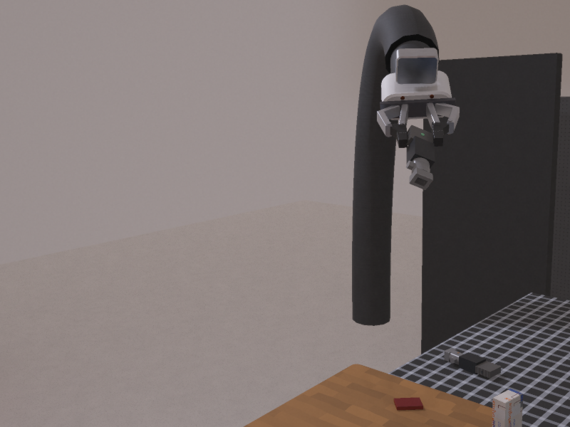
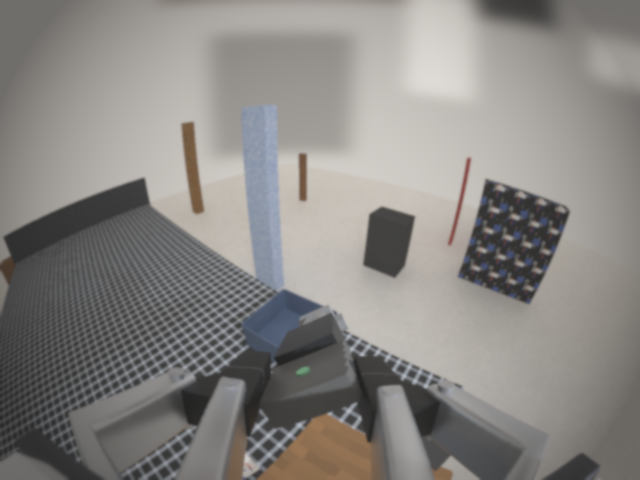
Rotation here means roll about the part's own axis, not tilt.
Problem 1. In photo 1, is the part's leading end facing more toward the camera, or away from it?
toward
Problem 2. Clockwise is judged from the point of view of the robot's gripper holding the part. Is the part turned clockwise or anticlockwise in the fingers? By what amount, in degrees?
anticlockwise, 28.4 deg
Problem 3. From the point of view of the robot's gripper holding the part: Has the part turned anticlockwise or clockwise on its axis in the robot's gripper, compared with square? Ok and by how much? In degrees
anticlockwise, 28.4 deg
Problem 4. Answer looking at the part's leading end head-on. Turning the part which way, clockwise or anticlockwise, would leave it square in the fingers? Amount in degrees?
anticlockwise, 28.4 deg
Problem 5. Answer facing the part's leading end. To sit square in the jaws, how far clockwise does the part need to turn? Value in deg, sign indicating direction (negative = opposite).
-28.4
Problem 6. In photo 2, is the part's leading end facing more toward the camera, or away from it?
away
